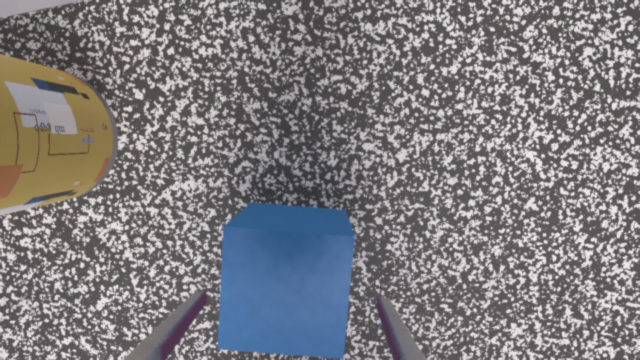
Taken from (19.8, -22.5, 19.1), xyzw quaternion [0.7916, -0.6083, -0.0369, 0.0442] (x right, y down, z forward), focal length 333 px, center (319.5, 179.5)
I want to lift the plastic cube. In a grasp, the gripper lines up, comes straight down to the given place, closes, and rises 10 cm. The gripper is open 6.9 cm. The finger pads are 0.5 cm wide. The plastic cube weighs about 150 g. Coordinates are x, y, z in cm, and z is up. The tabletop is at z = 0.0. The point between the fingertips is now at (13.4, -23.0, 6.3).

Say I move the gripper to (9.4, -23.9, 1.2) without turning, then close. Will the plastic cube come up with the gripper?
No

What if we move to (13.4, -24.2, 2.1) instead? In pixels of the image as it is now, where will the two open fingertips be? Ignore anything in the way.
(255, 265) and (384, 269)

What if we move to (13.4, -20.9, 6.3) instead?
(156, 283) and (326, 289)

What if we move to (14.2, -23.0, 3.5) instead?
(229, 254) and (372, 259)

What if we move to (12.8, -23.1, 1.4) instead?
(236, 265) and (361, 269)

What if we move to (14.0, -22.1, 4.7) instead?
(202, 262) and (356, 267)

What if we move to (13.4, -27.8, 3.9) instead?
(320, 298) and (464, 303)
